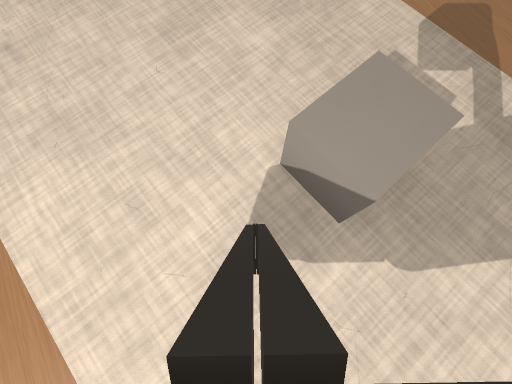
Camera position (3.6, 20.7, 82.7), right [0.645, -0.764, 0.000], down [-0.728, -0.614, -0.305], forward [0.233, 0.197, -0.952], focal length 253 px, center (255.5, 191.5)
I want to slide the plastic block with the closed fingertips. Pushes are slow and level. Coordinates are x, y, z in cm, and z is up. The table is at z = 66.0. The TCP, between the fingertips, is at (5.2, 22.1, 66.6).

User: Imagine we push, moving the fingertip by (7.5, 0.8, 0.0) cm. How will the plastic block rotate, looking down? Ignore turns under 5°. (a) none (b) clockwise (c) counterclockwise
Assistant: b
